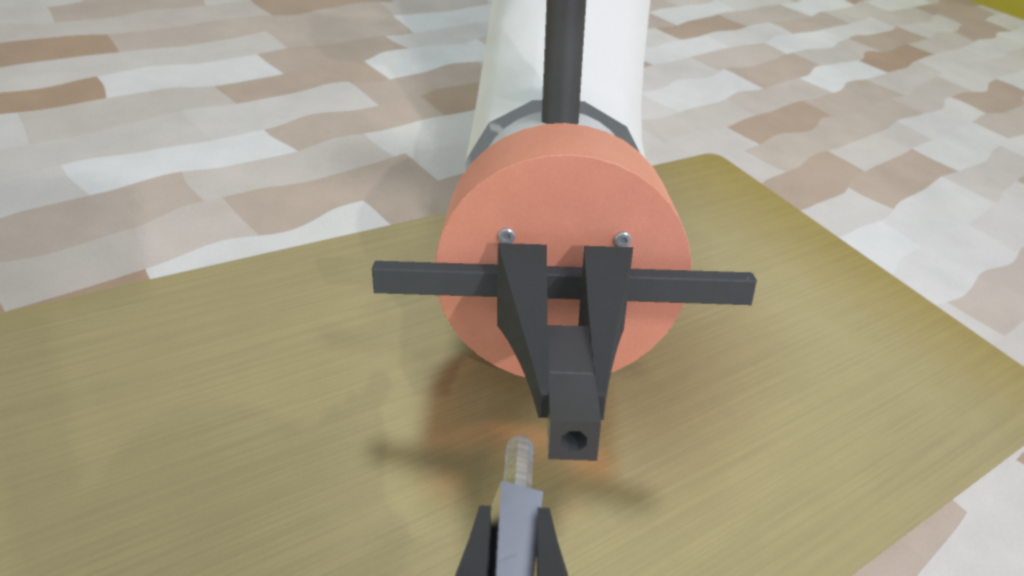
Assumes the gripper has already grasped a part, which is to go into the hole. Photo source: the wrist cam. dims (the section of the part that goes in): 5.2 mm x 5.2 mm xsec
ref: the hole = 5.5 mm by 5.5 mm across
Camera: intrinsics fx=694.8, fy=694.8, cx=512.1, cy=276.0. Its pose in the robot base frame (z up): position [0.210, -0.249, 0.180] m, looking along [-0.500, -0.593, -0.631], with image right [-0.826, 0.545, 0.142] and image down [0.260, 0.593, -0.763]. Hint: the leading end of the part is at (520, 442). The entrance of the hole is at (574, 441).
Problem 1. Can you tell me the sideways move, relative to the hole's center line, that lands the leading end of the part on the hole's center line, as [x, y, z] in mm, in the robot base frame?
[-9.2, 6.8, 0.2]
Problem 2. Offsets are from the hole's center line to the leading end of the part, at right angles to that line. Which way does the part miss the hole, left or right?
left
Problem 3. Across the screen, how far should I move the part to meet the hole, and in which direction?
11 mm to the right
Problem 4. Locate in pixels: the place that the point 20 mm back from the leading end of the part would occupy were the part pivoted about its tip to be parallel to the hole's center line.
(518, 515)
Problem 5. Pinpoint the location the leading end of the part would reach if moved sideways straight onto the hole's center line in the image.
(574, 448)
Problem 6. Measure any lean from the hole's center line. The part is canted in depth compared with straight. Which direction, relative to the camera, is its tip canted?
Toward the camera
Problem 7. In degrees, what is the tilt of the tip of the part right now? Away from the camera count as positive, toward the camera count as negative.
-2°
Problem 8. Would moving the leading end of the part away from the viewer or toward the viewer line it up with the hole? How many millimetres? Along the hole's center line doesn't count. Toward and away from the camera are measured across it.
2 mm away
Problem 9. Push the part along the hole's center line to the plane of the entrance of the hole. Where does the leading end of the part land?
(520, 434)
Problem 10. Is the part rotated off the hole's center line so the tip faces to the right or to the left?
Right
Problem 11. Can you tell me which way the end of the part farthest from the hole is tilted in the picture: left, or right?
Left
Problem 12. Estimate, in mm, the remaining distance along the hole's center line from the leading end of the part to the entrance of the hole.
2 mm
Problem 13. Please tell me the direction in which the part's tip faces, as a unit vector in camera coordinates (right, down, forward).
[0.06, -0.49, 0.87]
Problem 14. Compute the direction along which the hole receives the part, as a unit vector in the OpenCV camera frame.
[0.03, -0.46, 0.89]
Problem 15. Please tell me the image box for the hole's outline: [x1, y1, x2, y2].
[561, 430, 587, 451]
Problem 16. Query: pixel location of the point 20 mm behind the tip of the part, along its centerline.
(514, 518)
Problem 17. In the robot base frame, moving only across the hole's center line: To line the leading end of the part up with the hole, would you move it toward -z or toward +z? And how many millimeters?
0 mm
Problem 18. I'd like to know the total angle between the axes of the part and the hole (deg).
3
